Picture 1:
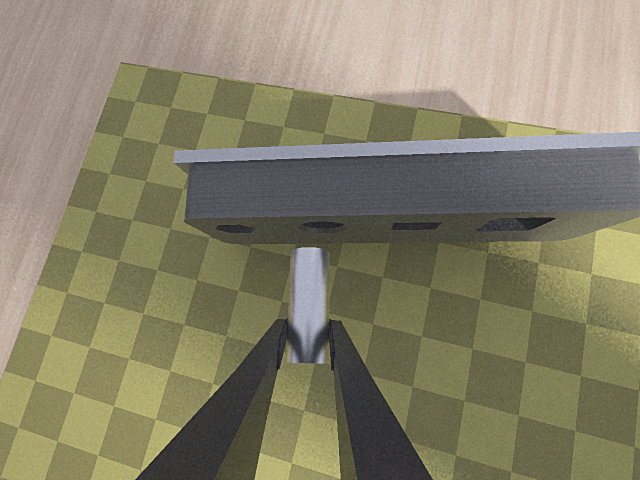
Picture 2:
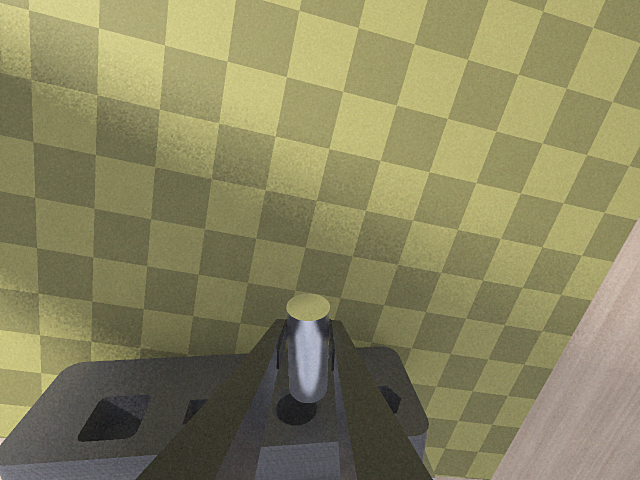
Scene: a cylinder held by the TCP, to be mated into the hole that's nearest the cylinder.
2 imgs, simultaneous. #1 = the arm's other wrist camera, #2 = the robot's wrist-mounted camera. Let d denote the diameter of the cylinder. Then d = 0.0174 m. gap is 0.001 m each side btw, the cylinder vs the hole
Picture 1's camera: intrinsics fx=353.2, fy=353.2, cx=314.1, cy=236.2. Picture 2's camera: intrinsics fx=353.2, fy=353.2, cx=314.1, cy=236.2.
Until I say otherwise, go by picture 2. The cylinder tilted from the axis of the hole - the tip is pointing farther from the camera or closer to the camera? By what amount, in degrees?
farther, 7 degrees
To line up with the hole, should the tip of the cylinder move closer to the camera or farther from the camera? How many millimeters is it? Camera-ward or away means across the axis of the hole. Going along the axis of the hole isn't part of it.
farther, 1 mm
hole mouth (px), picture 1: [322, 227]
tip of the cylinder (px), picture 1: [310, 252]
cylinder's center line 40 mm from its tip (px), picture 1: [307, 347]
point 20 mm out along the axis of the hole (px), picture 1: [322, 272]
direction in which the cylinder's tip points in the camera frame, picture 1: [0.02, -0.95, 0.31]
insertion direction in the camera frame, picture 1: [0.01, -0.98, 0.20]
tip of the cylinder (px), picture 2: [308, 386]
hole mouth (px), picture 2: [296, 404]
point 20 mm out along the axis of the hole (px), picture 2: [295, 370]
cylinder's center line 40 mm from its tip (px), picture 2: [308, 318]
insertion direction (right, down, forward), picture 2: [0.00, 0.94, 0.35]
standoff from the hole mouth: 12 mm
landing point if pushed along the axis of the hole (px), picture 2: [308, 405]
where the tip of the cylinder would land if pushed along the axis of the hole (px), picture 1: [310, 227]
